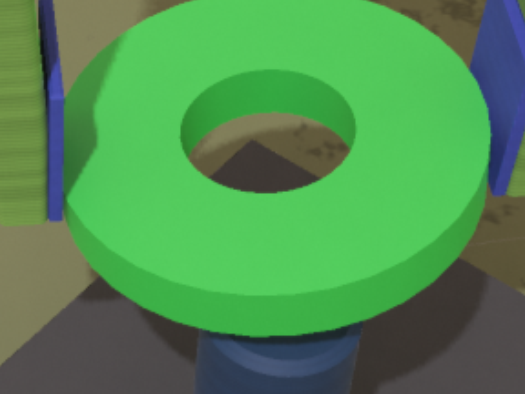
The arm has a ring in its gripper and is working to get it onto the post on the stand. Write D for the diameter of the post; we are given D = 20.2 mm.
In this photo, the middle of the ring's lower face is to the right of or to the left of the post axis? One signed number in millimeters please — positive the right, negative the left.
-3.9
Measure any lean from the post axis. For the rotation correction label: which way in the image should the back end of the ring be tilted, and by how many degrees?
Right, 6.8°
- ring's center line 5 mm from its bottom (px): (268, 145)
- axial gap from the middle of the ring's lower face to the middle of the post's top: 5.6 mm
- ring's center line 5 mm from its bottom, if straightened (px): (272, 145)
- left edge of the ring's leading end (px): (64, 162)
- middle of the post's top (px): (282, 305)
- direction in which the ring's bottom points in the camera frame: [0.15, 0.69, 0.71]
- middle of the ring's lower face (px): (269, 172)
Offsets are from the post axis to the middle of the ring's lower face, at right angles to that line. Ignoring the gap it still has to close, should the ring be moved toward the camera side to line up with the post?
Yes
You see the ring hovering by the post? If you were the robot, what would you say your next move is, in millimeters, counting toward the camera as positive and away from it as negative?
+17.3 mm
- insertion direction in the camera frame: [0.03, 0.69, 0.72]
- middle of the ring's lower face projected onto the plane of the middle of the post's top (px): (265, 201)
